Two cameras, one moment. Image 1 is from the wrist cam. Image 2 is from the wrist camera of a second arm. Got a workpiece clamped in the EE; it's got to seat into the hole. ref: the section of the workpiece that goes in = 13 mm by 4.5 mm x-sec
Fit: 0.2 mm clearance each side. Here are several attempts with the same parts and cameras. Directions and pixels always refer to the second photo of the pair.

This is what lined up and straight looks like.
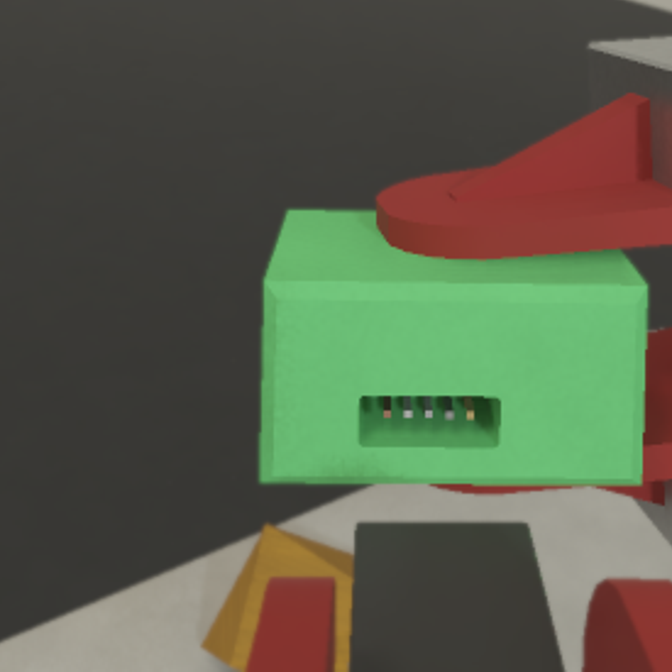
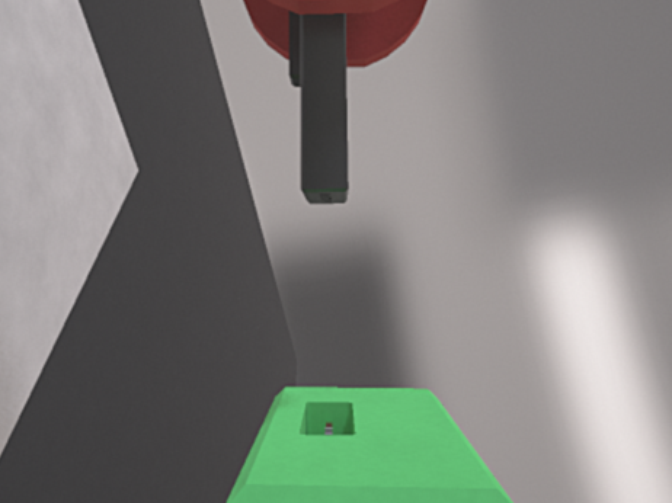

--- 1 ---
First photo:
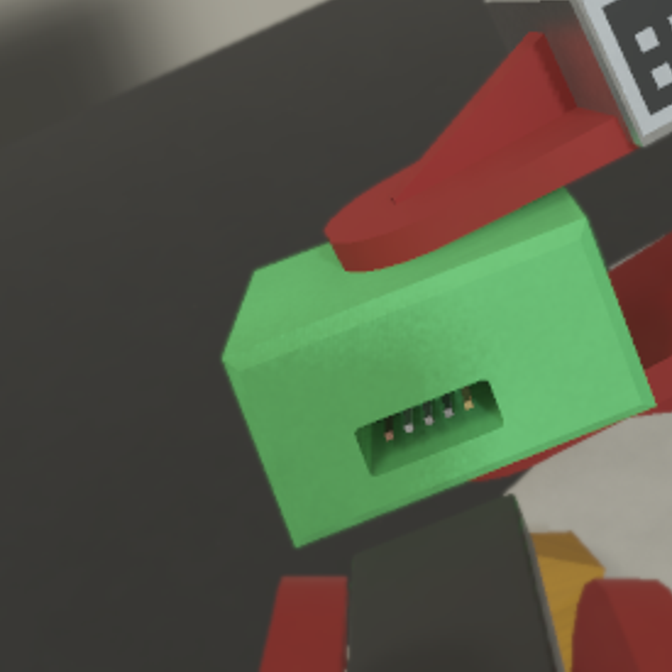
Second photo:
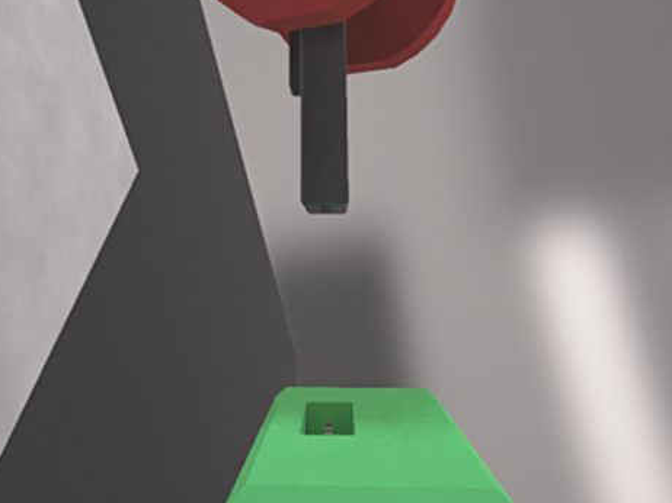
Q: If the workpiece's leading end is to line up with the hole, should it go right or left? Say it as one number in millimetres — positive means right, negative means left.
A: 0.0
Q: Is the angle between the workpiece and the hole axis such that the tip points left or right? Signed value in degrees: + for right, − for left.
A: 0
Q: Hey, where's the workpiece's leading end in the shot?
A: (326, 209)
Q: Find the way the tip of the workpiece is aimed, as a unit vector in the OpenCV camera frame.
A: [0.00, 0.98, -0.19]
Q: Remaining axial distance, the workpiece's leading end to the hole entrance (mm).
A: 19.9 mm
